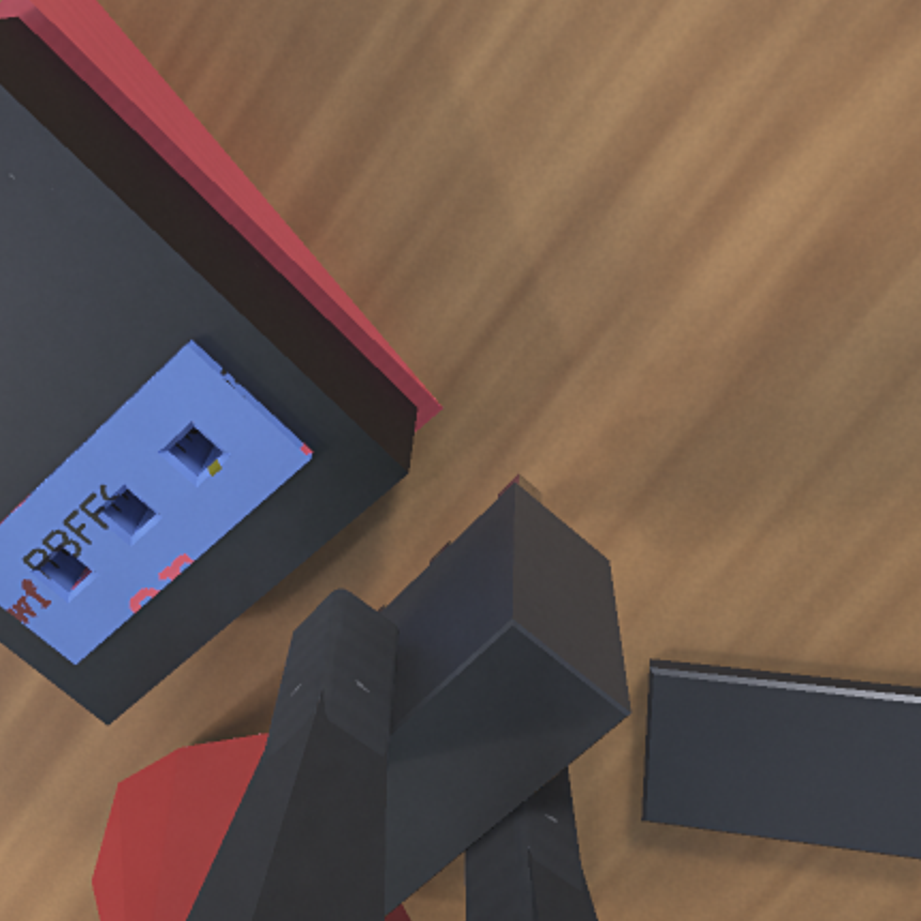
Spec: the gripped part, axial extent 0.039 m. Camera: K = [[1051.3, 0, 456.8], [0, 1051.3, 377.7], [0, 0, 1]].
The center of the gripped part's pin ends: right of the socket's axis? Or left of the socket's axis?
Right
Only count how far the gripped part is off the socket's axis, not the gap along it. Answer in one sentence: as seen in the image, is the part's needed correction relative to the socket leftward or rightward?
Its needed correction is leftward.
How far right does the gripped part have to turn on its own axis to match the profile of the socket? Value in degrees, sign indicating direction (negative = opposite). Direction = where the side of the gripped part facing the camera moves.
6
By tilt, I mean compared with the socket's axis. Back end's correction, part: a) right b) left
a
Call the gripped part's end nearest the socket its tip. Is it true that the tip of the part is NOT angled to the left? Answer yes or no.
yes
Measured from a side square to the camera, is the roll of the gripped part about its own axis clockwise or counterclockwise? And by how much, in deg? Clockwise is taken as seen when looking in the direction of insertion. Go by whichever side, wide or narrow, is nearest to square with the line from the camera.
Clockwise, 35 degrees
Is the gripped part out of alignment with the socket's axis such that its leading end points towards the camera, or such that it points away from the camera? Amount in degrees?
0 degrees
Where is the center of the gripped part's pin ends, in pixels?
[451, 559]
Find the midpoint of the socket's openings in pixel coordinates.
[127, 515]
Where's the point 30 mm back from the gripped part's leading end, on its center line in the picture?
[430, 727]
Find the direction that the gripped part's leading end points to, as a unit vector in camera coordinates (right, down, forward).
[0.06, -0.36, 0.93]
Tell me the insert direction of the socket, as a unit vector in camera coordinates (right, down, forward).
[0.02, -0.37, 0.93]
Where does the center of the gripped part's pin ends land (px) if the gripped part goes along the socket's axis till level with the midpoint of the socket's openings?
[451, 552]
